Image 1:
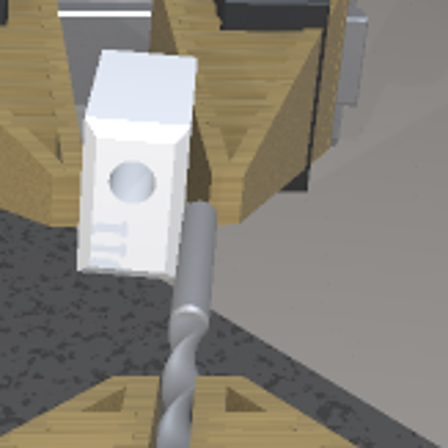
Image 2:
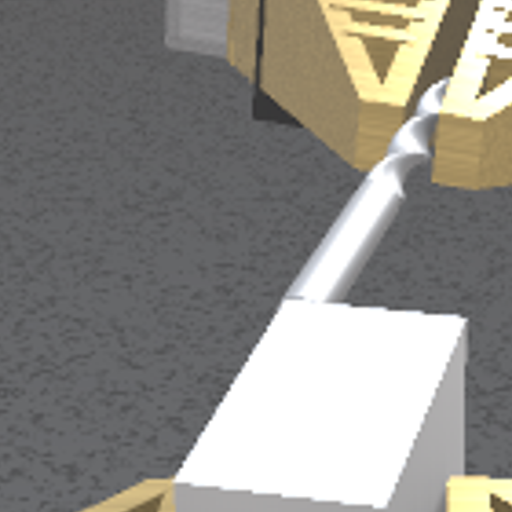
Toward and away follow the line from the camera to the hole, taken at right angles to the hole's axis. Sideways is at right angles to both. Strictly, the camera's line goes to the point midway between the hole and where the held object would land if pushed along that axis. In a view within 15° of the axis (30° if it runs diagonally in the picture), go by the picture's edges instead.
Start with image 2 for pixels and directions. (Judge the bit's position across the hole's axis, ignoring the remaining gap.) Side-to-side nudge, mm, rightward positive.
8.0 mm
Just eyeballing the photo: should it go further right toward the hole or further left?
It should go further right.
